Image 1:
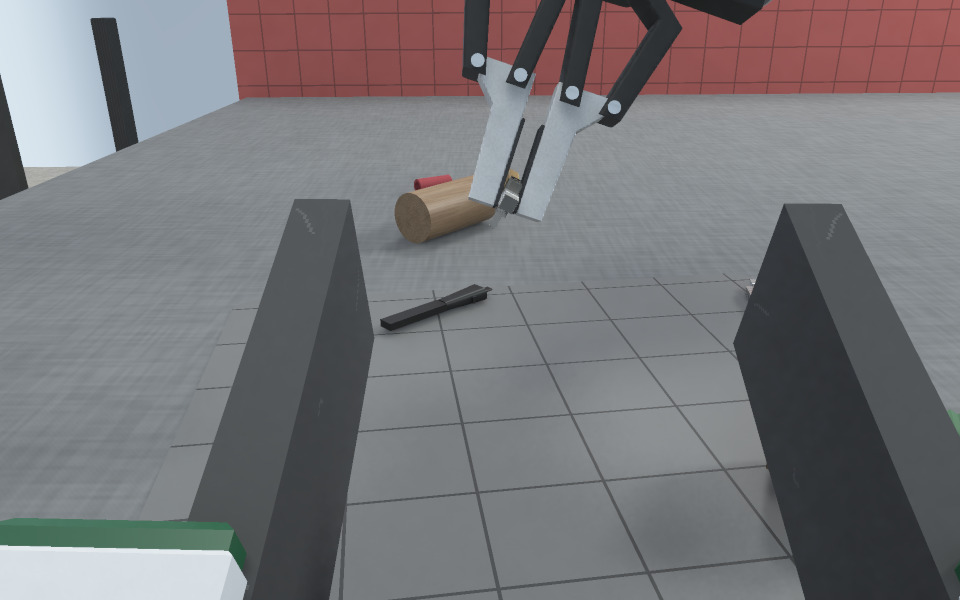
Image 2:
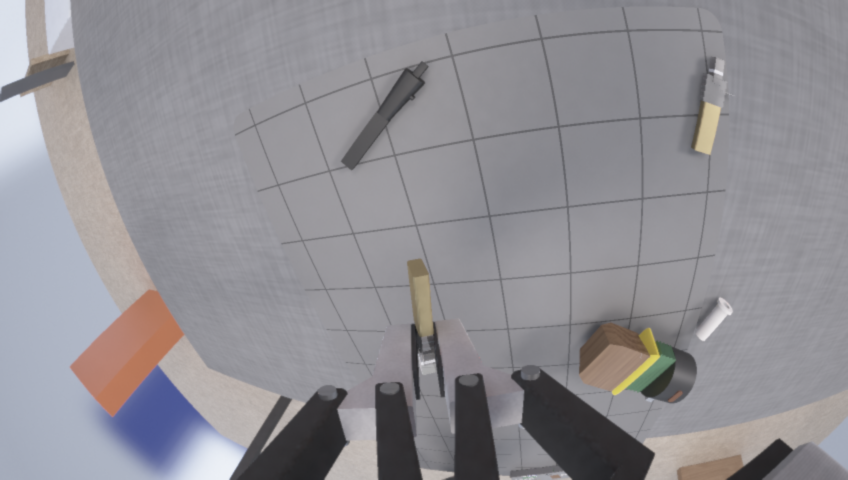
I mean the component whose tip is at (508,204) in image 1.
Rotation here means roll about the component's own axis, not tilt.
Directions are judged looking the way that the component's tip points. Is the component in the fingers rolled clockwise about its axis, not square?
No
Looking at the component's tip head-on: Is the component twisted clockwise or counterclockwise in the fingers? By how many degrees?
10 degrees clockwise
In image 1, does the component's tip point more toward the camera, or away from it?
Toward
